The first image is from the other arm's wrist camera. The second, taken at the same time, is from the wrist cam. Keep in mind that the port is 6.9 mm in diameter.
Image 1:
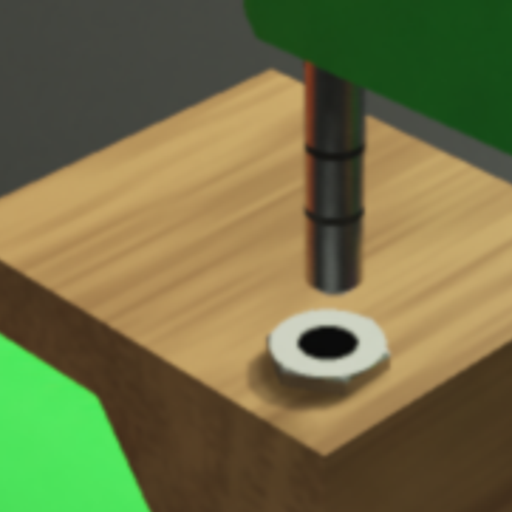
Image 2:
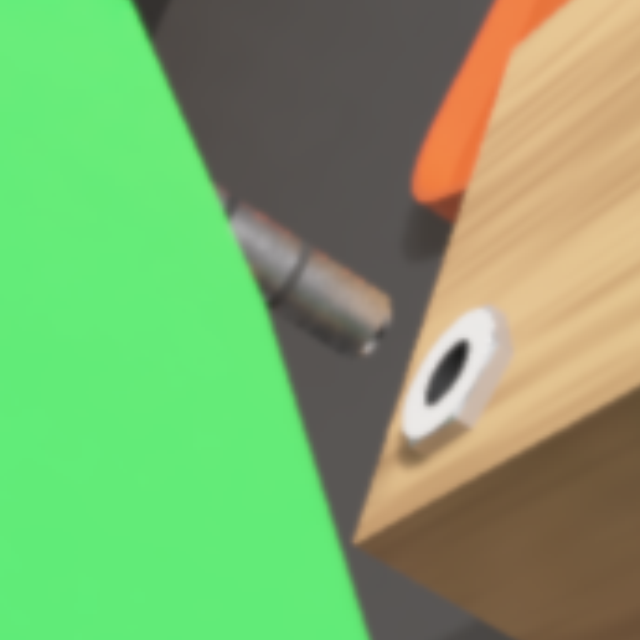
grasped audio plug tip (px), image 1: (334, 284)
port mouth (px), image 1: (327, 343)
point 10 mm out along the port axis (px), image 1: (327, 265)
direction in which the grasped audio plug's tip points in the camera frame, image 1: [-0.01, 0.74, 0.68]
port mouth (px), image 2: (447, 372)
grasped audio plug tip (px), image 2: (374, 332)
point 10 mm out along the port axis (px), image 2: (353, 314)
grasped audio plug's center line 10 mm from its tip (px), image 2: (279, 271)
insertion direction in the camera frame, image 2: [0.81, 0.52, 0.26]
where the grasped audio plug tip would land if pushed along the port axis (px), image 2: (447, 377)
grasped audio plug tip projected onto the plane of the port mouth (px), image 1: (333, 344)

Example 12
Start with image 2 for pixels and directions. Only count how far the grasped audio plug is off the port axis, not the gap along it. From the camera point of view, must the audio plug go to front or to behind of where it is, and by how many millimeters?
To behind, 0.6 mm

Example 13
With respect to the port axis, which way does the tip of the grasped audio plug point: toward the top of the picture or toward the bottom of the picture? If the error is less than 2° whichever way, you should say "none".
none

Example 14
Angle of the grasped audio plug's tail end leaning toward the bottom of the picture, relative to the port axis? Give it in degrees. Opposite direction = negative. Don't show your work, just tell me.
-1

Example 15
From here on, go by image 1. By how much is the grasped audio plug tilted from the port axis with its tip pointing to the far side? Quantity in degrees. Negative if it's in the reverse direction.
-1
